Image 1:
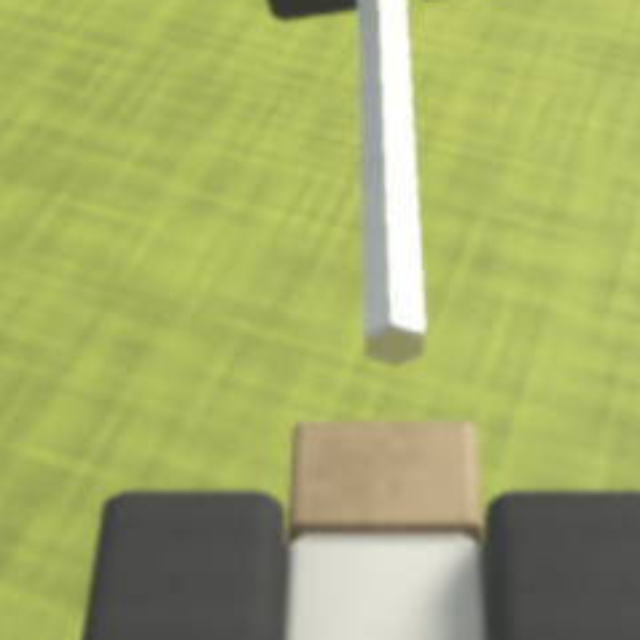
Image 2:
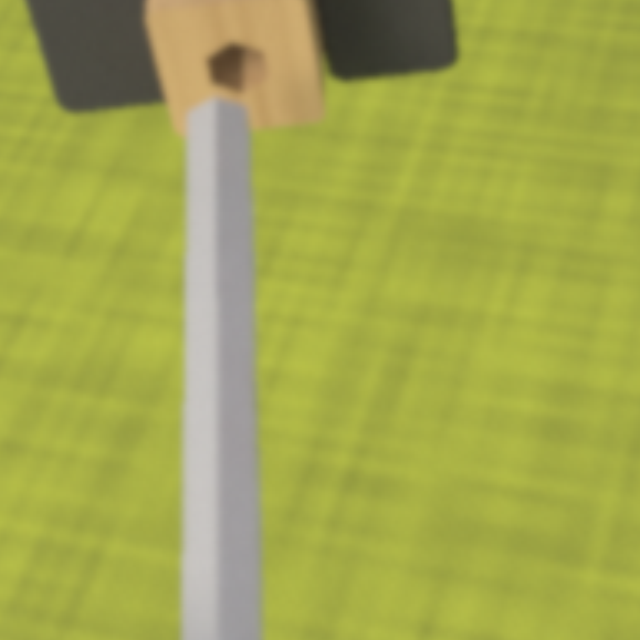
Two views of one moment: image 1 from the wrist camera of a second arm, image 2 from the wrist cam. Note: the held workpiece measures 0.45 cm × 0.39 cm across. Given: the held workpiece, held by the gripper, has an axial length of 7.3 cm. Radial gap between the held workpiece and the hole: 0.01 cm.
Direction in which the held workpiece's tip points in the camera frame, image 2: [-0.01, -0.69, 0.72]

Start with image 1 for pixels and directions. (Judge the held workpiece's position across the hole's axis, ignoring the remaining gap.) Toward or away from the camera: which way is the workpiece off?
Toward the camera
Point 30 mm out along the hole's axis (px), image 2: (226, 397)
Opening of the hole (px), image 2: (237, 68)
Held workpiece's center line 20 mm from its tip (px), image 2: (221, 355)
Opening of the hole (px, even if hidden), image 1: (384, 475)

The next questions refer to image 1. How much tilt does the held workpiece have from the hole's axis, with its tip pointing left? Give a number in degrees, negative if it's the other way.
-1

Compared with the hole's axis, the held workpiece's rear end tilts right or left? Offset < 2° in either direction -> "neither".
neither
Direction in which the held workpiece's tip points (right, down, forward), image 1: [0.03, 0.60, -0.80]
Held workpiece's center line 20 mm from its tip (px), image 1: (386, 136)
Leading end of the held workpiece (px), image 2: (219, 118)
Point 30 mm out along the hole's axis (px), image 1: (384, 126)
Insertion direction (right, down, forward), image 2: [0.02, -0.66, 0.75]
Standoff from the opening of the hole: 7.8 mm
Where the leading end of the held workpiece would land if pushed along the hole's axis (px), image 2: (223, 44)

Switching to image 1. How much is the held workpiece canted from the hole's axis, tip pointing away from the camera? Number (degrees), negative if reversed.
-3

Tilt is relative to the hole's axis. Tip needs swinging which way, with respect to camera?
Away from the camera.
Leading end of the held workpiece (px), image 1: (394, 347)
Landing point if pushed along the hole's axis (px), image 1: (395, 455)

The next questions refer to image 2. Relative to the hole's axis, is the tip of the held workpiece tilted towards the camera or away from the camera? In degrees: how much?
3° towards

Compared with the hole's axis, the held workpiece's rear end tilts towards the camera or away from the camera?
Away
